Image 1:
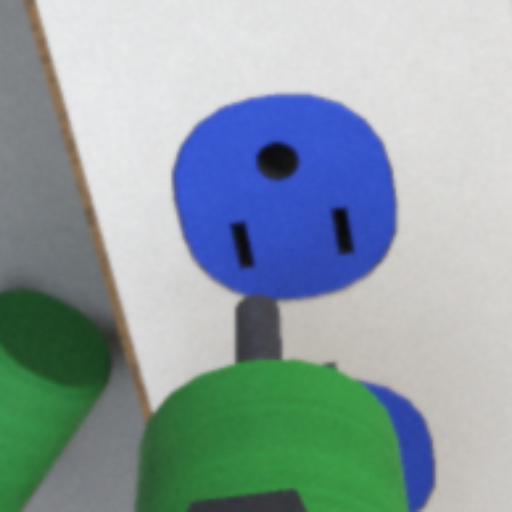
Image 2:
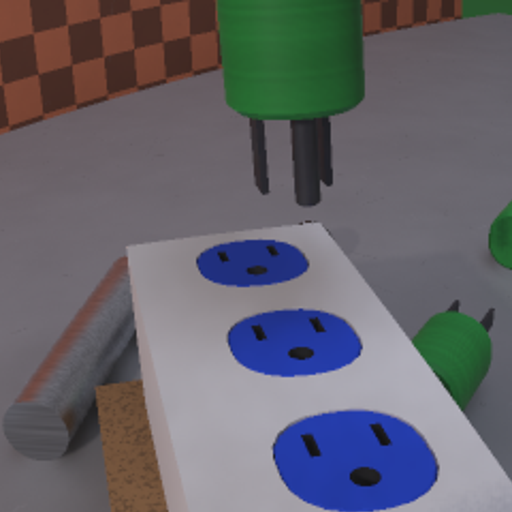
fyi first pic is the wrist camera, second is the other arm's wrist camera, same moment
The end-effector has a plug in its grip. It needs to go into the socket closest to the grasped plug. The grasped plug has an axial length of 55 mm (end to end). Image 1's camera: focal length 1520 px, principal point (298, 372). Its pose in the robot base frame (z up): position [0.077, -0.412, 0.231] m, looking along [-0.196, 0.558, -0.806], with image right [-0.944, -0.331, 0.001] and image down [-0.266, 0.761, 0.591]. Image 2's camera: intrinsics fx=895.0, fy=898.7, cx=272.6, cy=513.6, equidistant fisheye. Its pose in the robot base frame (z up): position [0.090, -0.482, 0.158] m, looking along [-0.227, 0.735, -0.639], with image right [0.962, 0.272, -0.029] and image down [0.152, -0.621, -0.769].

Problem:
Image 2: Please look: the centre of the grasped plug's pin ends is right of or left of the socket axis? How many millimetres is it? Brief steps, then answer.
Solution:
Leading end at (300, 193), socket at (294, 339)
Gap along the axis ≈ 32.0 mm
Pushed straight in, it lands at (302, 338)
Its miss has a component of 8.4 px right
Scale that way ≈ 4.8 px/mm
Offset = 8.4 / 4.8 = 1.8 mm
So: Right, 1.8 mm

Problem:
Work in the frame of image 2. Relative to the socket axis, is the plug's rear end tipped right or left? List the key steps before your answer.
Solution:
Leading end at (300, 193)
30 mm back along its center line: (290, 41)
If it were straight, that would be at (297, 40)
The difference has a component of 6.9 px left
At about 5.61 px/mm, that's 6.9 / 5.61 = 1.2 mm
Its rear end leans asin(1.2 / 30) = 2° that way, so its leading end points right
So: Left
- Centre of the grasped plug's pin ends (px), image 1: (267, 355)
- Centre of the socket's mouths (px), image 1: (285, 203)
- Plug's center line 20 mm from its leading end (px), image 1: (272, 476)
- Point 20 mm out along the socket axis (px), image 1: (284, 291)
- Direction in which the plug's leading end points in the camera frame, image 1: [-0.04, -0.59, 0.80]
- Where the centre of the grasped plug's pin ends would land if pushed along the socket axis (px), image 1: (271, 204)

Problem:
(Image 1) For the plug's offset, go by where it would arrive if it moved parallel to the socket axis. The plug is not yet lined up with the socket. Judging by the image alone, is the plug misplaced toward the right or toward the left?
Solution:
Toward the left

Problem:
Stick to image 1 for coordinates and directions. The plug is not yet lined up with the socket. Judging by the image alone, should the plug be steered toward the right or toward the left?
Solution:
Toward the right
